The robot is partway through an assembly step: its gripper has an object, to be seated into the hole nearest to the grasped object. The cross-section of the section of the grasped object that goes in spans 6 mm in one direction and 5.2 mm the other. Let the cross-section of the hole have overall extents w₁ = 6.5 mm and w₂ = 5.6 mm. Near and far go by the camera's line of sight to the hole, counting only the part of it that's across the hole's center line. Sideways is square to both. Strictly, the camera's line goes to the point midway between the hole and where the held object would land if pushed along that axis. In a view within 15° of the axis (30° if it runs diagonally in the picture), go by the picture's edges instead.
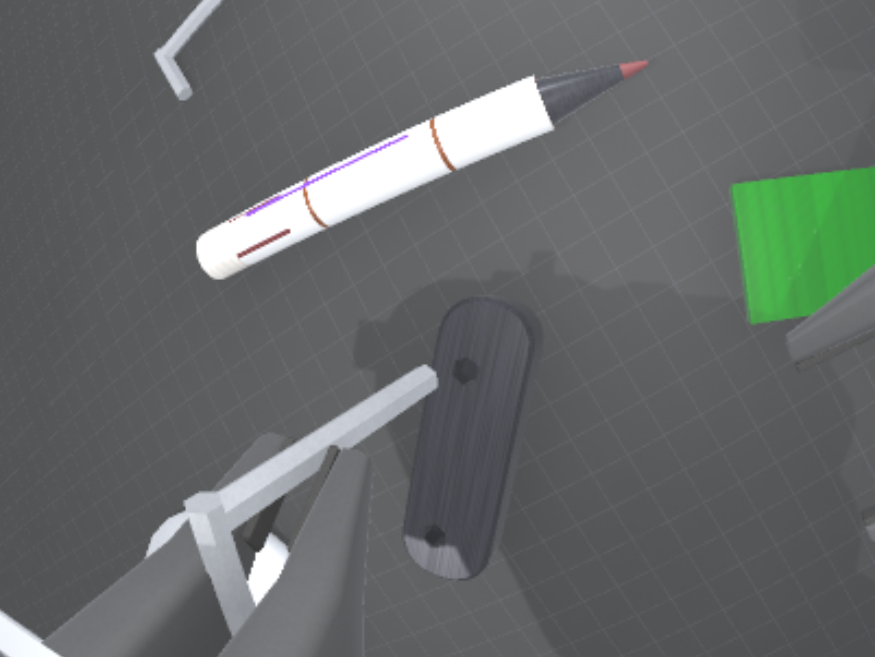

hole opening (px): [465, 372]
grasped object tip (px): [427, 377]
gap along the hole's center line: 27 mm
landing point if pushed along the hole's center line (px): [466, 360]
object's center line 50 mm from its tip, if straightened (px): [292, 435]

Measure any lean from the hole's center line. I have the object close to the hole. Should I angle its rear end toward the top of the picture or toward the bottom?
Top

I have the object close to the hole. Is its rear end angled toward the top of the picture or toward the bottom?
Bottom

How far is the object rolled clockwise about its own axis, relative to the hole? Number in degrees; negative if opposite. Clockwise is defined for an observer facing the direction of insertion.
-9.3

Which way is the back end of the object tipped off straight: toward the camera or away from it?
The back end is tipped away from the camera.

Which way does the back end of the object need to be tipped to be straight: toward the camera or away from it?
The back end needs to be tipped toward the camera.

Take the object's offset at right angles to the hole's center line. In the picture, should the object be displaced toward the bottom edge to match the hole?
Yes

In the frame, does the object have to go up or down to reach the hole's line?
It has to go down in the frame.

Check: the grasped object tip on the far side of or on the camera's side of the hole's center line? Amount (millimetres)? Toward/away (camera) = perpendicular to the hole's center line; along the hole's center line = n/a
camera's side, 2 mm
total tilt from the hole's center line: 19.0 degrees
